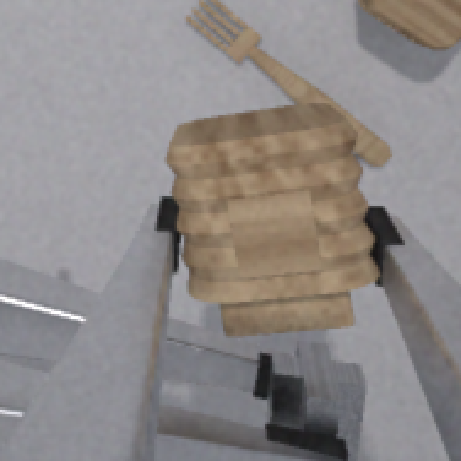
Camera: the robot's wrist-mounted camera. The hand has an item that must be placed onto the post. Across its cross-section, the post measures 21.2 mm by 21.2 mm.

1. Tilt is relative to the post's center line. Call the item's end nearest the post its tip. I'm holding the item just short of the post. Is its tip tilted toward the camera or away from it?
Toward the camera.
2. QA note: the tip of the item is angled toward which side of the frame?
Right
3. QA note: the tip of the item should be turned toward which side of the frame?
Left
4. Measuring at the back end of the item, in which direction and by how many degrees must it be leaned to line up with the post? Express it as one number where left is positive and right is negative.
-14°
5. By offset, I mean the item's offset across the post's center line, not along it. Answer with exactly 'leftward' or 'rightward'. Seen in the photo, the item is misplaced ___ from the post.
leftward
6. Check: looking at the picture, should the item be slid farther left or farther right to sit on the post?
Farther right
